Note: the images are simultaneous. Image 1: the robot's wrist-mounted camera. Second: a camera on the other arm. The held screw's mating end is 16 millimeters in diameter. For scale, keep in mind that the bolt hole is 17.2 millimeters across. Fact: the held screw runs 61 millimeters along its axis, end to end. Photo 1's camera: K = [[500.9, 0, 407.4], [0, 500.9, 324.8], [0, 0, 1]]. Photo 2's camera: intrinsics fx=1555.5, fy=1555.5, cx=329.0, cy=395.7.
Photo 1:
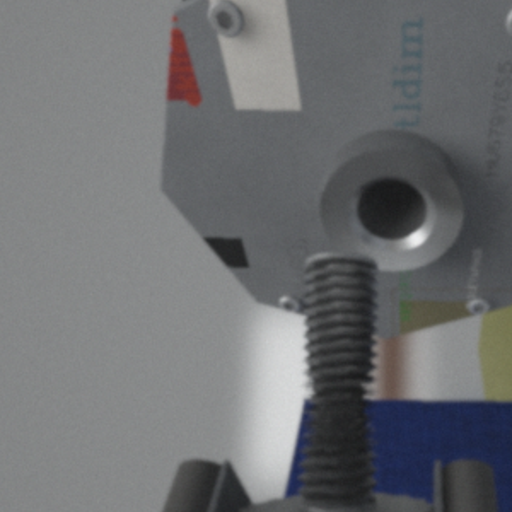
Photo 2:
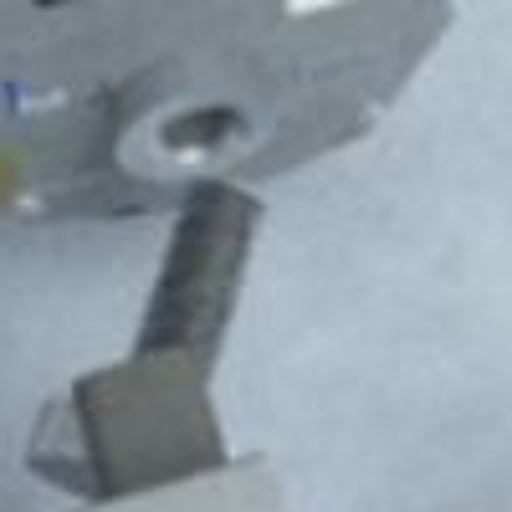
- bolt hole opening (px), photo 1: (391, 216)
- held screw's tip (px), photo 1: (342, 262)
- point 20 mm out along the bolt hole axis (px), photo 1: (389, 270)
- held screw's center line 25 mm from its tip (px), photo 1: (340, 380)
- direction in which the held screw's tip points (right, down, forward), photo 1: [-0.01, -0.98, 0.18]
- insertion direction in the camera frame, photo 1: [0.01, -0.72, 0.69]
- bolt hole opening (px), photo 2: (200, 135)
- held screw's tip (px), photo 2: (229, 194)
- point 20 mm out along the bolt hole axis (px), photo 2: (228, 223)
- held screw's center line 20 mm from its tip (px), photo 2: (197, 288)
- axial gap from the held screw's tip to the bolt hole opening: 18.9 mm
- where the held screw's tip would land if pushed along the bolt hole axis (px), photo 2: (202, 109)
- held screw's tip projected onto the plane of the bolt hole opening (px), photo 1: (349, 212)
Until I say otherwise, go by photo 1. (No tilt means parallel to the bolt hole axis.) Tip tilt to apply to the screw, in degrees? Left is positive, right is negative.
-5°
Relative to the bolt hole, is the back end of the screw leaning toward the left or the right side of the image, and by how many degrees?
Toward the right side, 5 degrees
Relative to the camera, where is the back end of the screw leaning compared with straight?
Away from the camera
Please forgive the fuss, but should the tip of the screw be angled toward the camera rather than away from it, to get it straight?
No
